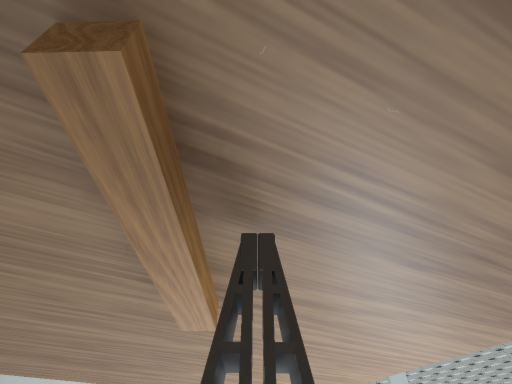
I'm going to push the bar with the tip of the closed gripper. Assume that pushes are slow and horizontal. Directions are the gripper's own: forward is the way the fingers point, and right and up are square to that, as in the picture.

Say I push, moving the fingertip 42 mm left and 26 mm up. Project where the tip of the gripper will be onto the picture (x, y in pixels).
(133, 201)

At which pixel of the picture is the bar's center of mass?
(169, 241)

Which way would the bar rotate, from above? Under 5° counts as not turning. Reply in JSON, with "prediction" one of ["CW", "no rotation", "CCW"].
{"prediction": "CCW"}

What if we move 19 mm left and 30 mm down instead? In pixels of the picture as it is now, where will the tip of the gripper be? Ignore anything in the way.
(217, 278)

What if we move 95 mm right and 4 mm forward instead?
(490, 235)
